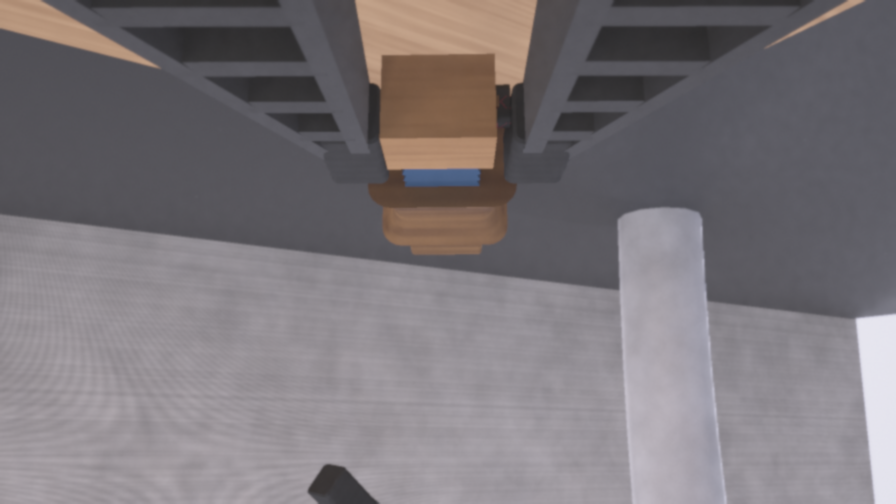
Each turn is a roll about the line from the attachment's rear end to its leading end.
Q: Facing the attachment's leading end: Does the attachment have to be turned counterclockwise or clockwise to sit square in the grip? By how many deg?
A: 0°
